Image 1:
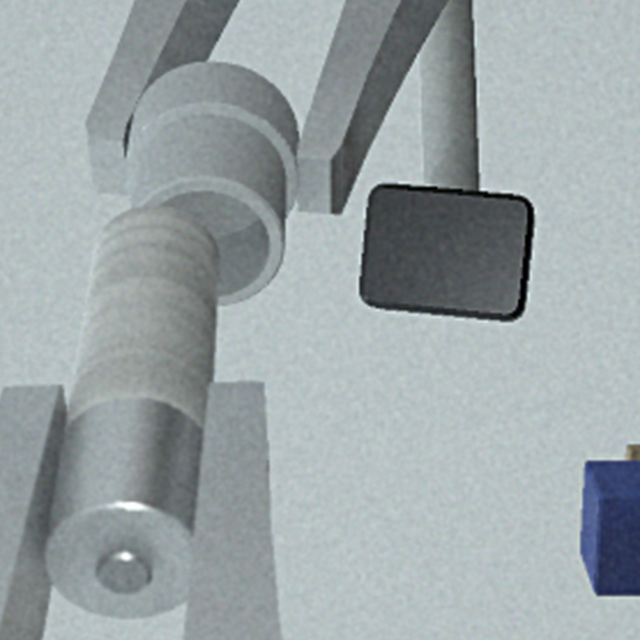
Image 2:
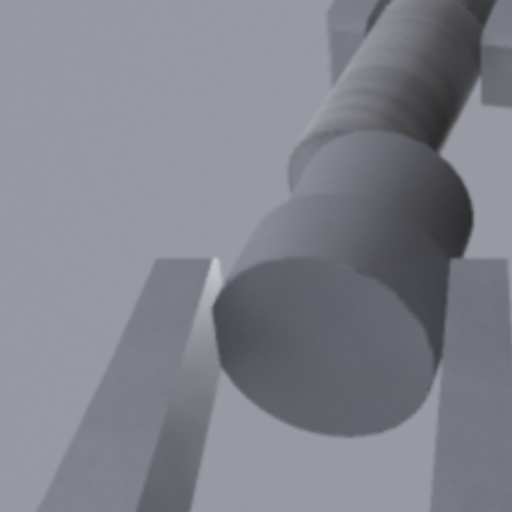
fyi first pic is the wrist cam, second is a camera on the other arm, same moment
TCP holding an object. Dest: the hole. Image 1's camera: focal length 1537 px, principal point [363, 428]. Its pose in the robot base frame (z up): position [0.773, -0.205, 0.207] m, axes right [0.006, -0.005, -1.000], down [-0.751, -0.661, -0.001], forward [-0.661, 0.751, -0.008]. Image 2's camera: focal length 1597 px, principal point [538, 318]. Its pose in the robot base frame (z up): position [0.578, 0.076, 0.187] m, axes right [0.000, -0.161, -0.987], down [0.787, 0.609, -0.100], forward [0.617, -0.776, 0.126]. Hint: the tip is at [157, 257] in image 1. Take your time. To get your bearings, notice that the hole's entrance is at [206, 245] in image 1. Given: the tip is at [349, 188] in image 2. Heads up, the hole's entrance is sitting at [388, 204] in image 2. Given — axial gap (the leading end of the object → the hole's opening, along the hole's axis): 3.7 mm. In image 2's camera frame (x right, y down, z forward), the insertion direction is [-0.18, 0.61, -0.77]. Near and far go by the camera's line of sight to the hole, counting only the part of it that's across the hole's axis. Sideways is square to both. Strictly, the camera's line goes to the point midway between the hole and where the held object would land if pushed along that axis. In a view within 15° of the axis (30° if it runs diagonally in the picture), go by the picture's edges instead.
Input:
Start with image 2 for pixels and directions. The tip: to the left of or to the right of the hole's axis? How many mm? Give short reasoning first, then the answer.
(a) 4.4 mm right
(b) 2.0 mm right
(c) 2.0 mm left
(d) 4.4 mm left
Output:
Tip at [349, 188], hole at [388, 204]
Gap along the axis ≈ 3.7 mm
Pushed straight in, it lands at [339, 207]
Its miss has a component of 42.7 px left
Scale that way ≈ 9.66 px/mm
Offset = 42.7 / 9.66 = 4.4 mm
Answer: d

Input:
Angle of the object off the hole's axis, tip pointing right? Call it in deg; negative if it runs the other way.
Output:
-2

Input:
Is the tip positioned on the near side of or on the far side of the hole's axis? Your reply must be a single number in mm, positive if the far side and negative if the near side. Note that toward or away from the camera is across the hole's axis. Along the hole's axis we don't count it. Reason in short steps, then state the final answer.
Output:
Image 2: tip at [349, 188], hole at [388, 204]
Image 1: tip at [157, 257], hole at [206, 245]
Let g be the gap along the axis, d the offset away from image 2's camera, and s the offset to the right in image 2
s ≈ -4.4 mm
In image 2 it looks -0.1 mm out along the axis: 0.61 g - 0.79 d - 0.02 s = -0.1
In image 1 it looks -5.4 mm across the axis (right is positive): -0.53 d + 0.85 s = -5.4
Solving: g = 3.7 mm, d = 3.1 mm
Answer: 3.1

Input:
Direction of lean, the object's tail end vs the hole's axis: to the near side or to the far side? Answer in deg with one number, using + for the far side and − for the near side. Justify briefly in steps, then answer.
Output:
Tip at [349, 188]
30 mm back along its center line: [422, 61]
If it were straight, that would be at [417, 53]
The difference has a component of 5.2 px to the far side
At about 7.02 px/mm, that's 5.2 / 7.02 = 0.7 mm
Its tail end leans asin(0.7 / 30) = 1° that way, so its tip points to the near side
Answer: 1

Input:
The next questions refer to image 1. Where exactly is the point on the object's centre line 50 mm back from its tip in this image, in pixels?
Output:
[124, 566]

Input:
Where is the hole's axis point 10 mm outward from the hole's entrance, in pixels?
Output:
[201, 297]

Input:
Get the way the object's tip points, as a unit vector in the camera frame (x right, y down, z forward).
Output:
[-0.05, -0.63, 0.77]

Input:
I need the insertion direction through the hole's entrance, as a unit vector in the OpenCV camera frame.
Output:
[-0.03, -0.66, 0.75]

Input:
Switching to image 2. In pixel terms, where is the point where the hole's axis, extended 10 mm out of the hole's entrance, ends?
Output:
[411, 154]

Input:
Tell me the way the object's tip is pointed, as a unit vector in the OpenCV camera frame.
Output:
[-0.20, 0.58, -0.79]

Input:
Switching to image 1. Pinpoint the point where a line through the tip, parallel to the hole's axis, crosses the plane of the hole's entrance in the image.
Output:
[159, 239]
